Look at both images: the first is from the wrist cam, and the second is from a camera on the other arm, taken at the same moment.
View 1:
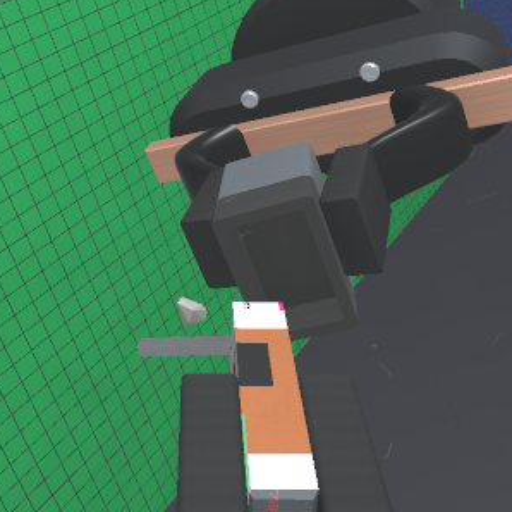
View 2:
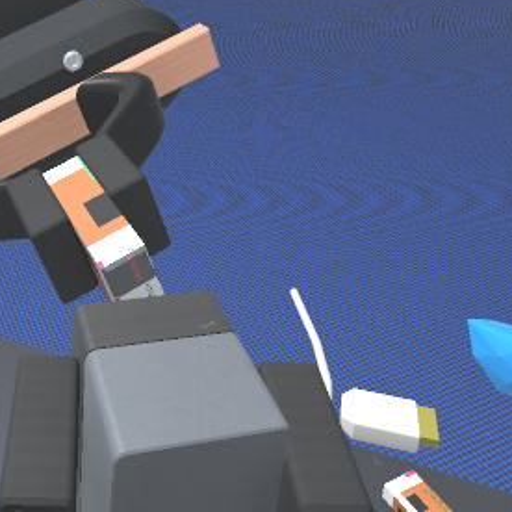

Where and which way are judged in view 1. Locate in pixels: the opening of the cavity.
(286, 275)
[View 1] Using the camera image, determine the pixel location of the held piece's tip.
(254, 346)
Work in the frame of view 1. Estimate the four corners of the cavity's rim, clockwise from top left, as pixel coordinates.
(226, 229), (303, 209), (344, 319), (271, 335)
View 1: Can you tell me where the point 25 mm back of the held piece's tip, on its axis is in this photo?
(269, 474)
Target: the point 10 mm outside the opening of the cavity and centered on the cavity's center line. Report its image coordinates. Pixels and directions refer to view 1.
(285, 309)
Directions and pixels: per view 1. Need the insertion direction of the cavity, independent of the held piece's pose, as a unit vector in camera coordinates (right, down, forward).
[0.12, -0.36, 0.92]
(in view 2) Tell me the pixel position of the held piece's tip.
(141, 299)
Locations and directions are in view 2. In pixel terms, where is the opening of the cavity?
(139, 386)
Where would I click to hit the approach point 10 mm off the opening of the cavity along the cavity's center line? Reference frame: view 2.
(123, 339)
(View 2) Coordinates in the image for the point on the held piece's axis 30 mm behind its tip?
(83, 211)
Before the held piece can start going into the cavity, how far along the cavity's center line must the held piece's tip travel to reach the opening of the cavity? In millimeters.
18.4 mm
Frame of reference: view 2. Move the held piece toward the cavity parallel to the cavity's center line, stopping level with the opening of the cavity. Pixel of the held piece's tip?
(175, 379)
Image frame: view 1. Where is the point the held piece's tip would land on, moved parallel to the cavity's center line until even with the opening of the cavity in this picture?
(260, 279)
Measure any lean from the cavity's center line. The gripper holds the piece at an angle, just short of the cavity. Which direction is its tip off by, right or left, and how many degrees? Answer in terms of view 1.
Left, 8 degrees
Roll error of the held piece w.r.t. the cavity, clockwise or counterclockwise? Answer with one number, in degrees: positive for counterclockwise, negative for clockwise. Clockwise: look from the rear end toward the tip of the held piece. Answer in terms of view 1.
-22
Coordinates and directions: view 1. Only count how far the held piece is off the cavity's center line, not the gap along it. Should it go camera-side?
Yes.
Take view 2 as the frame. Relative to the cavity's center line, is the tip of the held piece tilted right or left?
right
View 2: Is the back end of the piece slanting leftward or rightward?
It slants leftward.
